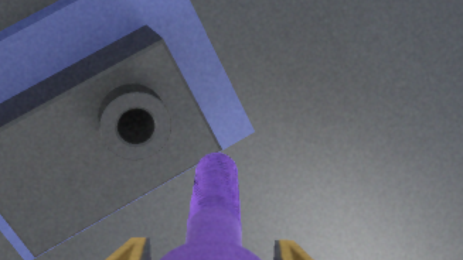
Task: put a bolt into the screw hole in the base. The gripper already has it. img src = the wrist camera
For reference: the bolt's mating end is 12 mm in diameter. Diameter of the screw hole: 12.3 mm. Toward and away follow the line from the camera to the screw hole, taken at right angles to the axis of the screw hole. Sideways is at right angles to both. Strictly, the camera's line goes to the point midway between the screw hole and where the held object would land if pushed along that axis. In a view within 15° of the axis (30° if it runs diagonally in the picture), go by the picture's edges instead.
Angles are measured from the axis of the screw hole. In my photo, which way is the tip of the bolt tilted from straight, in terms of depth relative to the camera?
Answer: Away from the camera
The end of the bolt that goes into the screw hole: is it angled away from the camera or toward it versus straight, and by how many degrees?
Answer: Away from the camera, 7°
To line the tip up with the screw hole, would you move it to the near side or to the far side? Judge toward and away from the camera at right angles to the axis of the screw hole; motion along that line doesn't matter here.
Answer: Near side
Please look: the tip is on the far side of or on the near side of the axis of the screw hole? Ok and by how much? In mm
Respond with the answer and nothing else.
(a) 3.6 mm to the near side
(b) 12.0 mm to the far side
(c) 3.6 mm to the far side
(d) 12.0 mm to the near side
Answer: b
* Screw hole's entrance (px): [136, 127]
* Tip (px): [216, 171]
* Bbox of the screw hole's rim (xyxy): [117, 109, 155, 144]
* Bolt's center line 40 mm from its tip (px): [213, 245]
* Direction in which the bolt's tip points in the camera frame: [0.01, -0.29, 0.96]
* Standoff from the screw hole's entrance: 32.3 mm
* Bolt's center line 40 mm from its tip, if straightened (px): [266, 243]
